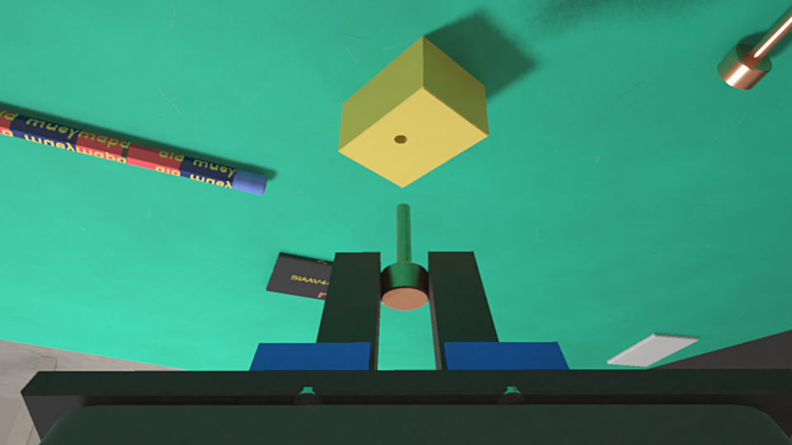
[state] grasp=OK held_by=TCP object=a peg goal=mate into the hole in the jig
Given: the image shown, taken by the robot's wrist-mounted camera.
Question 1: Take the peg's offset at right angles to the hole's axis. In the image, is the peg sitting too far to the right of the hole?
Yes
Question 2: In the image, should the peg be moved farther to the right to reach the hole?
No
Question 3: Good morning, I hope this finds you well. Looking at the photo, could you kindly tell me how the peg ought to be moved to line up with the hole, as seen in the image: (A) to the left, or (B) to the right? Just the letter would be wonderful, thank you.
A
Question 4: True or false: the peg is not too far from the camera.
True
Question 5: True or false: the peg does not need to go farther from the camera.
False
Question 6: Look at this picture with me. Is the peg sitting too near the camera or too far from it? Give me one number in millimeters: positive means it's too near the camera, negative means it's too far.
+3.0 mm
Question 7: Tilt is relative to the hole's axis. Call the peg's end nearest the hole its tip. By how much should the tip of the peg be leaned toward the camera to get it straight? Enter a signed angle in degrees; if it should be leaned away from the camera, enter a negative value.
6°
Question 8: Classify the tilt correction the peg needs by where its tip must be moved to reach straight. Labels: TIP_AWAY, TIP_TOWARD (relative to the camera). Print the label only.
TIP_TOWARD
